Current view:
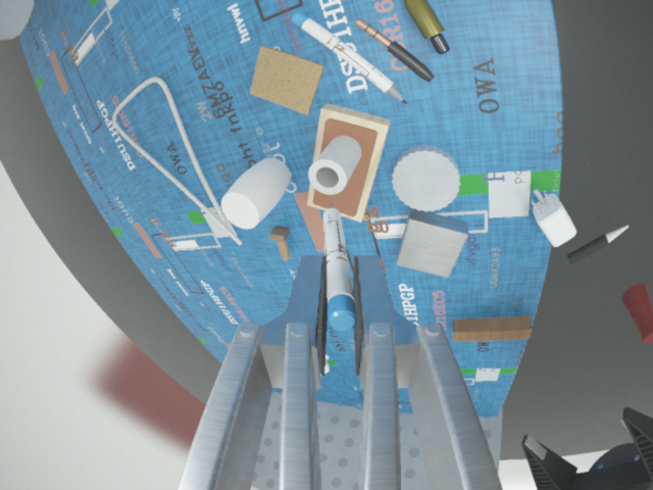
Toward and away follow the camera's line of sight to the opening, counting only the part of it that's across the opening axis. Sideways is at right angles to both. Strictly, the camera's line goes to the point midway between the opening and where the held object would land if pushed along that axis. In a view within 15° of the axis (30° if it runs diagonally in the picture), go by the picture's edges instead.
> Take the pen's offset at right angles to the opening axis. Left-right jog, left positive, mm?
11.2 mm

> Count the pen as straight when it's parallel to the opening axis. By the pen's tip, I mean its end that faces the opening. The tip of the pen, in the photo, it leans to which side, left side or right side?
left

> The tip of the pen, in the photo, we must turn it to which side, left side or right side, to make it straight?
right

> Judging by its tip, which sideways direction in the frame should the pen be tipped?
Right

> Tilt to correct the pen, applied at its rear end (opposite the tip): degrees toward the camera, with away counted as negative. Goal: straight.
-19.7°

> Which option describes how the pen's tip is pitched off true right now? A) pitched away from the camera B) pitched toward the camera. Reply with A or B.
A

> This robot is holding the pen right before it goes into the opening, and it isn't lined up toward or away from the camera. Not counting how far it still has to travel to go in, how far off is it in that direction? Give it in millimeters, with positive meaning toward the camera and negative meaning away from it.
-10.0 mm

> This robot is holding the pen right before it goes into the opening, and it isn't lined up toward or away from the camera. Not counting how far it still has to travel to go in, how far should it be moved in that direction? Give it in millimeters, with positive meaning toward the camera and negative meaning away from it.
+10.0 mm
